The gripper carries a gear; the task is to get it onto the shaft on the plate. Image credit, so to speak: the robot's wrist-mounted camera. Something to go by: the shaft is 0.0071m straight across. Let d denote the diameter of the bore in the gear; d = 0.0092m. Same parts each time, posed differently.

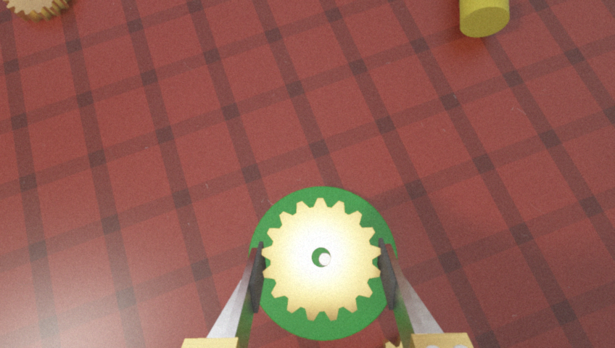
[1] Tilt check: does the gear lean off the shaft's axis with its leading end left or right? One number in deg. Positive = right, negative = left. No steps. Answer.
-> -1
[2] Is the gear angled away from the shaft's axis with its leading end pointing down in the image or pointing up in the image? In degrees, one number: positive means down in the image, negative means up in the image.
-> -2
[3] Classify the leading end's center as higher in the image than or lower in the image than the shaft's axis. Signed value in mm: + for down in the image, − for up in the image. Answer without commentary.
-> 0
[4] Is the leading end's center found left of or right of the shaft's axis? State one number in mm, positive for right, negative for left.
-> -2
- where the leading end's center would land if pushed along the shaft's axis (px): (320, 259)
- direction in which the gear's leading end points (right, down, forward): [0.02, 0.24, 0.97]

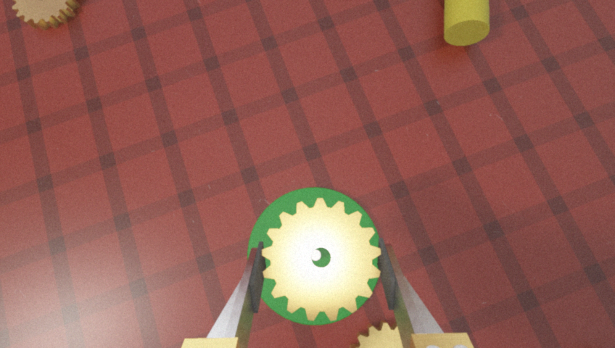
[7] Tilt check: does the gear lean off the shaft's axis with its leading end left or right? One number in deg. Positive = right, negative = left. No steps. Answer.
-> 0
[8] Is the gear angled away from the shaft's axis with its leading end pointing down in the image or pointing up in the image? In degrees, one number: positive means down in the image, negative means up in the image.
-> 0
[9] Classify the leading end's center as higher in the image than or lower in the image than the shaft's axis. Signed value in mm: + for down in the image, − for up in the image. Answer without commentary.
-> 1
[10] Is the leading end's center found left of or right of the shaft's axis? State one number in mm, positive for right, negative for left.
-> 3
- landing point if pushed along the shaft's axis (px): (321, 256)
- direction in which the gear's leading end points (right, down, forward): [0.04, 0.22, 0.97]

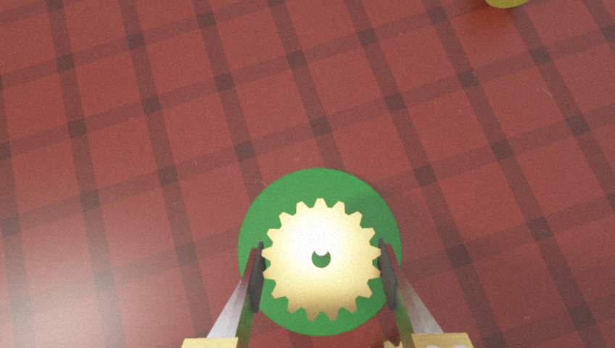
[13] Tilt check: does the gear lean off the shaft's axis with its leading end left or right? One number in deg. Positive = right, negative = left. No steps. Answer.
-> -1
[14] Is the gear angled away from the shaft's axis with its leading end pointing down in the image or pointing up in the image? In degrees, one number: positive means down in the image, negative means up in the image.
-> -2
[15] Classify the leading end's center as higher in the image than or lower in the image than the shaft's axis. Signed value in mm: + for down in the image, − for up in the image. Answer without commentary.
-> 4
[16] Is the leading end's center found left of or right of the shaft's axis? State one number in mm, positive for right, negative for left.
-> 0
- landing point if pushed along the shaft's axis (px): (320, 256)
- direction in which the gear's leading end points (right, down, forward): [0.02, 0.20, 0.98]

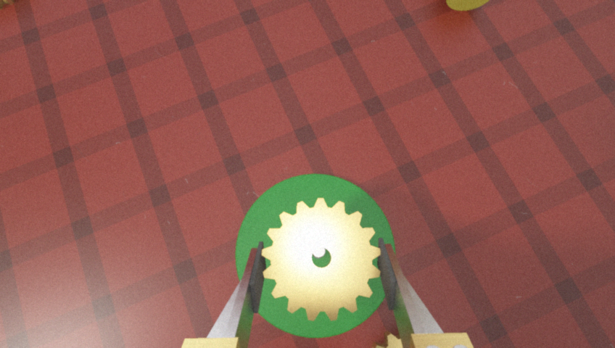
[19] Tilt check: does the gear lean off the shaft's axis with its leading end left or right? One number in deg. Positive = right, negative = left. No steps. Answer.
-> -1
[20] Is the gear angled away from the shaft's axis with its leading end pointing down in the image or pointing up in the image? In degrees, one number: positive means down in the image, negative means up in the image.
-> -2
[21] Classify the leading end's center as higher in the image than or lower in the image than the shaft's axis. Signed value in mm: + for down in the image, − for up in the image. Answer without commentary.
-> 3
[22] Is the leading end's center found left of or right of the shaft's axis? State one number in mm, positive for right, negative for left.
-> 1
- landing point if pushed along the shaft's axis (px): (320, 257)
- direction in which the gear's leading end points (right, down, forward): [0.00, 0.22, 0.98]

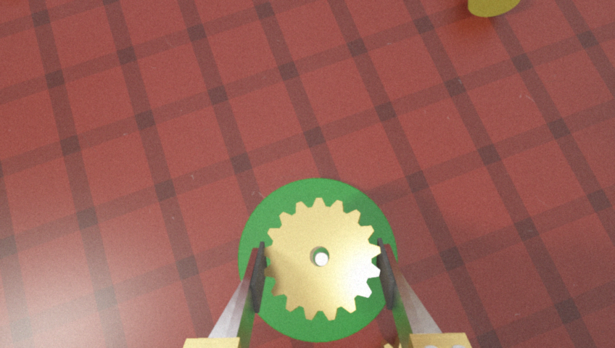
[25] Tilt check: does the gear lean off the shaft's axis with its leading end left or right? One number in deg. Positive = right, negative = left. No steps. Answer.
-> 9
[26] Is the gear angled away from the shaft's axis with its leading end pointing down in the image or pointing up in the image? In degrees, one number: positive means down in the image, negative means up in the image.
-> 4
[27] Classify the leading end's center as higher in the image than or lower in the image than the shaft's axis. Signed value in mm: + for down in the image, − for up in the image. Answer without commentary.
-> -1
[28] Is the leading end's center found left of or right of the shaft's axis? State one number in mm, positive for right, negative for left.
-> 0
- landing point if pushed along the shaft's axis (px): (321, 256)
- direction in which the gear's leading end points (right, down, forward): [0.17, 0.28, 0.95]

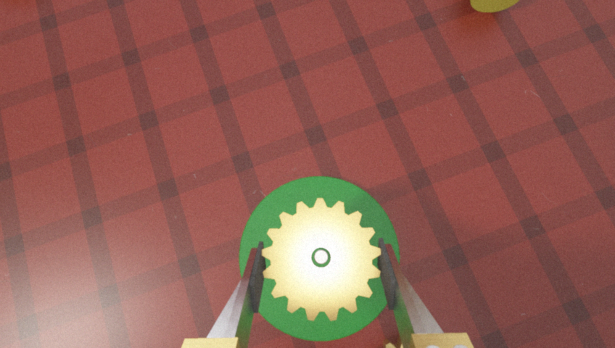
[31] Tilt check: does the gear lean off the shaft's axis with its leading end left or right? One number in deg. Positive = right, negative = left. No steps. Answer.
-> 0
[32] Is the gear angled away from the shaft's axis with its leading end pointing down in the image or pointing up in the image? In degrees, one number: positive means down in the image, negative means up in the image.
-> 0
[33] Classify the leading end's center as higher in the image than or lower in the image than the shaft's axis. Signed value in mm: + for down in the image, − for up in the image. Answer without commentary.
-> 0
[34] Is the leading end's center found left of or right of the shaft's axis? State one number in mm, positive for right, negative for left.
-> 0
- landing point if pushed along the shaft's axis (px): (321, 256)
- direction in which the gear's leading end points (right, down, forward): [0.04, 0.22, 0.97]

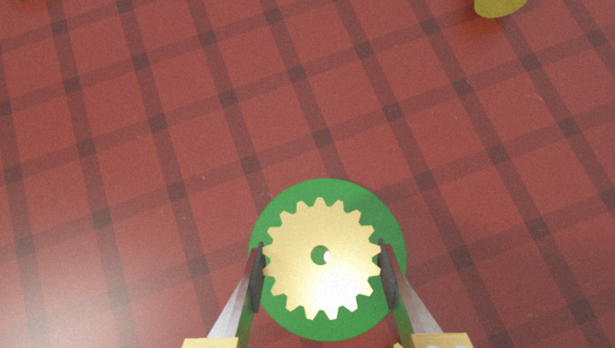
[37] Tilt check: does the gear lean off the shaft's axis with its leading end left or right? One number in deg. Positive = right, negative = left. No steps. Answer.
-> 2
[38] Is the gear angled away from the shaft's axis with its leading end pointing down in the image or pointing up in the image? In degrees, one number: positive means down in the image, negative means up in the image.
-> 6
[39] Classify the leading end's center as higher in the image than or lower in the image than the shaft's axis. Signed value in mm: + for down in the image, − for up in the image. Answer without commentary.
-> 0
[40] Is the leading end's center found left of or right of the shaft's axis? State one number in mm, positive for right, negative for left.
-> -5
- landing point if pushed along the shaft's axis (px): (321, 257)
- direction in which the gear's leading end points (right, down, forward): [0.07, 0.34, 0.94]

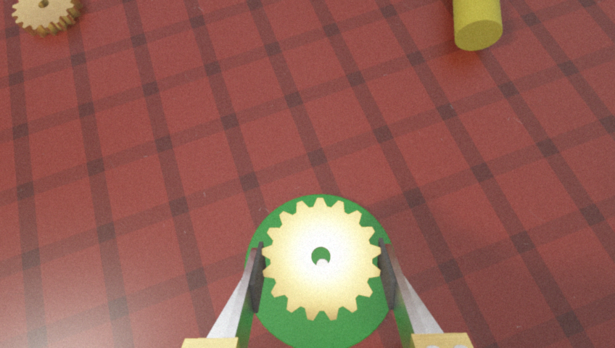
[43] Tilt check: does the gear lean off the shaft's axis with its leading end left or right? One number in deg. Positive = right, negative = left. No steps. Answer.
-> 0
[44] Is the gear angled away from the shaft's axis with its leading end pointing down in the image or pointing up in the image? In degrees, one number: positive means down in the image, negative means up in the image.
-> -4
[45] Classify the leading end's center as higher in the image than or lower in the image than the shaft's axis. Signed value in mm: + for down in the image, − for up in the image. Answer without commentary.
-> -2
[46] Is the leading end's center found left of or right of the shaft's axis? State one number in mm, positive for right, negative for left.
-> -1
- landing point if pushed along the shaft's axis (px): (321, 262)
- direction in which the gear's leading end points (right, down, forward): [0.04, 0.27, 0.96]
